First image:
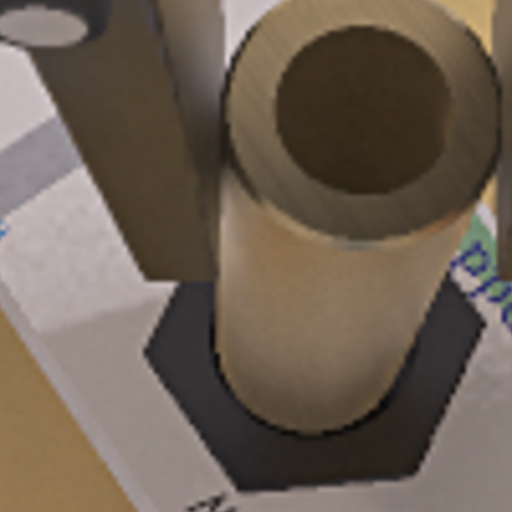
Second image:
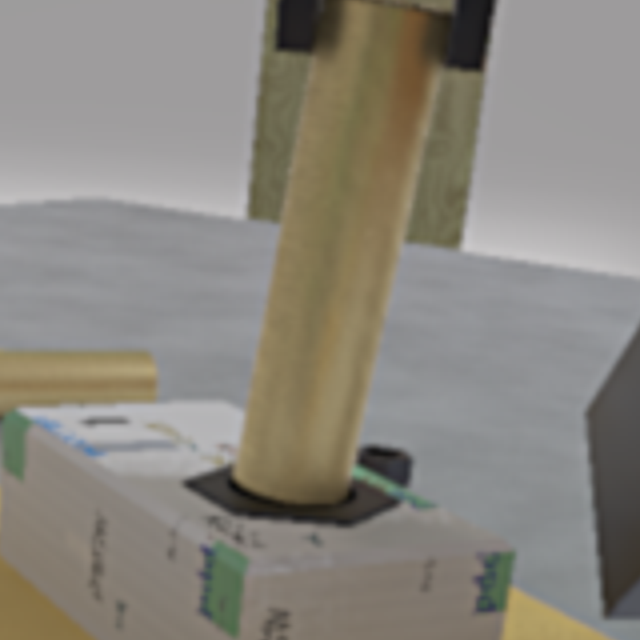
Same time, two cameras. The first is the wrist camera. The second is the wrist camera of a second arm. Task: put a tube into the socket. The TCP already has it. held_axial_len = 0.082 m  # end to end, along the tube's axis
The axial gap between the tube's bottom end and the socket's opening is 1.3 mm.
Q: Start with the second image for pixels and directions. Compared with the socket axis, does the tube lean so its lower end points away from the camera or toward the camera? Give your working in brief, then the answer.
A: If it were straight, the tube would be seen about 75° from end-on
It's seen about 72° from end-on
Its top leans 75 - 72 = 3° toward the camera, so its lower end points away from the camera
Answer: away

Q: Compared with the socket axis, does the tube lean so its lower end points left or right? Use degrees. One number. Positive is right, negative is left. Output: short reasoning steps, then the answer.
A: Lower end at (290, 482)
50 mm back along its center line: (347, 203)
If it were straight, that would be at (321, 198)
The difference has a component of 26.9 px right
At about 5.97 px/mm, that's 26.9 / 5.97 = 4.5 mm
Its top leans asin(4.5 / 50) = 5° that way, so its lower end points left
Answer: -5
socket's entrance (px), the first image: (314, 336)
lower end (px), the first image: (310, 341)
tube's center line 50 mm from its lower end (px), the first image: (336, 226)
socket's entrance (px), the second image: (292, 488)
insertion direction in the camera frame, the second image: [-0.08, 0.94, 0.34]
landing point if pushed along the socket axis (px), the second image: (289, 489)
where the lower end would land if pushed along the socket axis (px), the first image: (310, 343)
